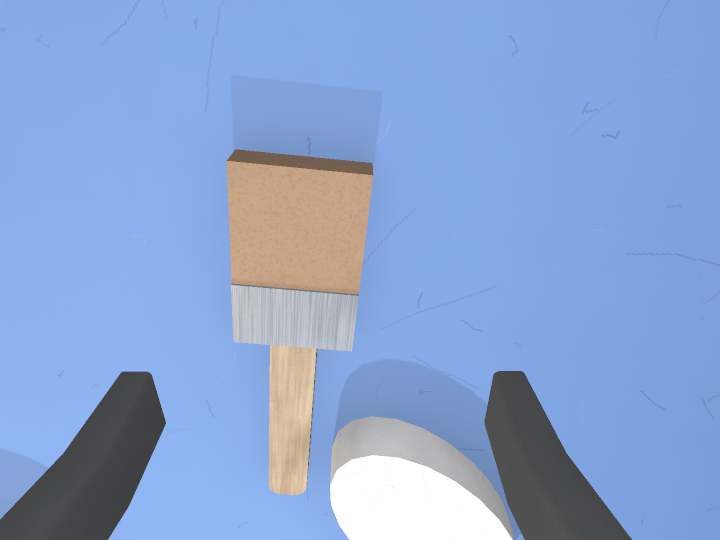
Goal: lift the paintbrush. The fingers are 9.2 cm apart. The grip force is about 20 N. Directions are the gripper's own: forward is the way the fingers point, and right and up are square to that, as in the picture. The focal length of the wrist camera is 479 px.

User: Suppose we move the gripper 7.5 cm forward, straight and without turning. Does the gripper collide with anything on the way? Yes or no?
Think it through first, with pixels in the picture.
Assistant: Path of the gripper's tip: [323, 399] to [335, 264]
Height above the table: 6.0 cm to -1.6 cm
After 6.0 cm, a finger hits the table at [456, 261].
Answer: Yes

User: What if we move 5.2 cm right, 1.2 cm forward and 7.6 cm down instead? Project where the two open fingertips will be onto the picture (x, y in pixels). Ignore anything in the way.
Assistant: [349, 519] and [589, 519]

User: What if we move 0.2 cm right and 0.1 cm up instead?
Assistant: [165, 396] and [495, 396]

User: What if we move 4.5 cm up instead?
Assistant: [117, 260] and [515, 260]
